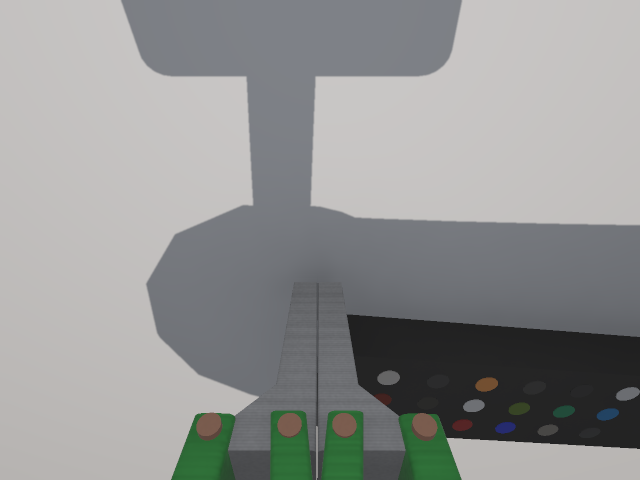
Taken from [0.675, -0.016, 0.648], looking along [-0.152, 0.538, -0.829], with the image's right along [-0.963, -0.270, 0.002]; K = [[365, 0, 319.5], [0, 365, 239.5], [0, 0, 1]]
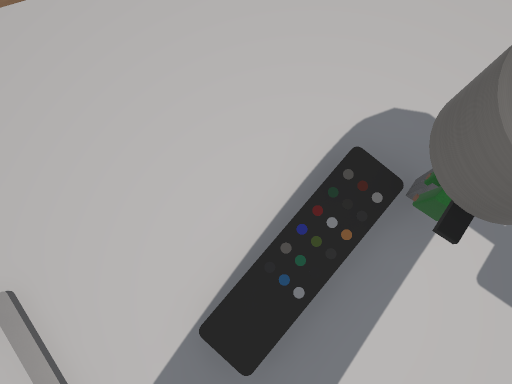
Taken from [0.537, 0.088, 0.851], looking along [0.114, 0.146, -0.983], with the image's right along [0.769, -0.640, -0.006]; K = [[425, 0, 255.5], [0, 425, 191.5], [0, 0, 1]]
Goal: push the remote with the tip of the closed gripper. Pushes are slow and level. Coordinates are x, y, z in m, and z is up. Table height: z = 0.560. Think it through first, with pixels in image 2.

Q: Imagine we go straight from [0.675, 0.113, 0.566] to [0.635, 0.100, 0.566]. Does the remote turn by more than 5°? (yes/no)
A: Center of mass: [303, 256]
Path: [386, 115] to [356, 165]
The line of the push goes through the center of mass.
That leaves almost no lever to turn it.
Answer: no
